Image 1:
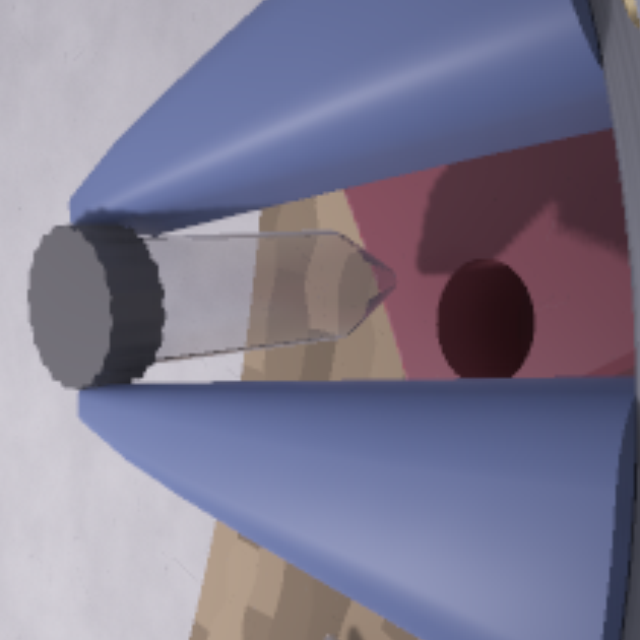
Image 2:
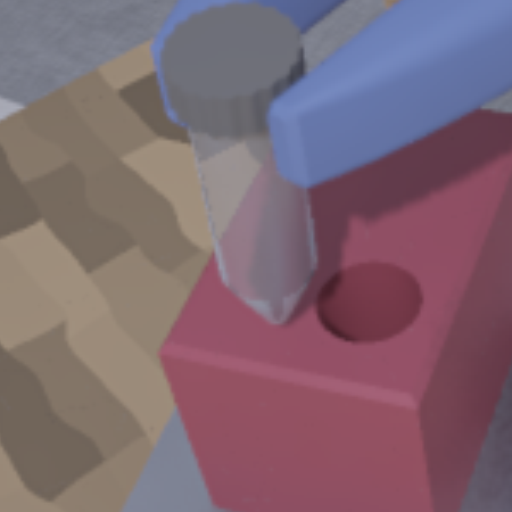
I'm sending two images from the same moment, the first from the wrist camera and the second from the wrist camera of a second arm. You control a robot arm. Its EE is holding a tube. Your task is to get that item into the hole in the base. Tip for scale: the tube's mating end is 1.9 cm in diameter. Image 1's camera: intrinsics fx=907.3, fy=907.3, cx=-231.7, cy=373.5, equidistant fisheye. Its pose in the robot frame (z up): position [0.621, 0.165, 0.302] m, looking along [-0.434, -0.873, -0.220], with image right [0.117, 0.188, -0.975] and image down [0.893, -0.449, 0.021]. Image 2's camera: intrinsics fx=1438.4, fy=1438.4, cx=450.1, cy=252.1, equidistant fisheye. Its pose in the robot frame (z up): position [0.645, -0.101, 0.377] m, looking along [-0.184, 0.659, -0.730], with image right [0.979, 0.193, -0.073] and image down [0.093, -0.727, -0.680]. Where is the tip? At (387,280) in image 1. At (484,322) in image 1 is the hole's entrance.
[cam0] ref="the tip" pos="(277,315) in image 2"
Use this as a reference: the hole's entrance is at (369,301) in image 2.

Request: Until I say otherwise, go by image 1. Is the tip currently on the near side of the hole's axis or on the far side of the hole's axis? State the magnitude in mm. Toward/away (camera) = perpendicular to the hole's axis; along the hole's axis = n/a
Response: Far side, 18 mm
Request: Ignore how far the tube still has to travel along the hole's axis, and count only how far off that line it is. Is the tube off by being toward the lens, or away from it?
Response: Away from the lens, 18 mm.
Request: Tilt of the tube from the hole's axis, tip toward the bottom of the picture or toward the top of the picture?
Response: Up
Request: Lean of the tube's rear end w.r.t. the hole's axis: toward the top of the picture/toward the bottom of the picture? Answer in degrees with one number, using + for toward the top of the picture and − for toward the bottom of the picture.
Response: -5
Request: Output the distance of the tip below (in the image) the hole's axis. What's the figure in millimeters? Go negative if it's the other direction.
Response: -7
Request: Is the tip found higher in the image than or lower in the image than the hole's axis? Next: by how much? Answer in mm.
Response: Higher, 7 mm
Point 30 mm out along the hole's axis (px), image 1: (387,319)
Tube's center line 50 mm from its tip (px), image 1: (189,296)
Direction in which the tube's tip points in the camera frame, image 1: [0.97, -0.11, 0.20]
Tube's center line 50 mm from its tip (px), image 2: (246,144)
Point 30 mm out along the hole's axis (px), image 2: (351,199)
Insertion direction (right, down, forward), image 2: [0.07, 0.68, 0.73]
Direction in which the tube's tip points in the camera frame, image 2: [0.02, 0.63, 0.78]
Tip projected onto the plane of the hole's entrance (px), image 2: (283,337)
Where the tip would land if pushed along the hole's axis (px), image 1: (409,281)
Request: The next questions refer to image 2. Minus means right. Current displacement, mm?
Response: 19 mm
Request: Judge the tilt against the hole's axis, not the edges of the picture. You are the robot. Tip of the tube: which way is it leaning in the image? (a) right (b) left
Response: b
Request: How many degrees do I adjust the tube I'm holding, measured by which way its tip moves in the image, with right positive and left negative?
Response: 2°
